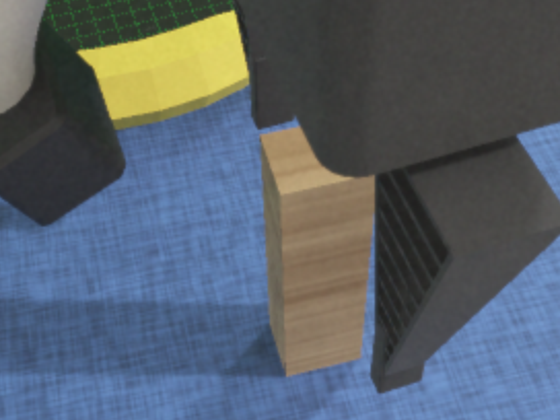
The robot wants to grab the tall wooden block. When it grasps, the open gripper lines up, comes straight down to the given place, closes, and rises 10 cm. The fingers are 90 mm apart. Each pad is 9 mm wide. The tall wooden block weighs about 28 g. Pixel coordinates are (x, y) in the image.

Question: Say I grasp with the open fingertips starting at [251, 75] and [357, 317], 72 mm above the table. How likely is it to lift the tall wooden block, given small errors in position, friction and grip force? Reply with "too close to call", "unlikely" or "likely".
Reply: likely
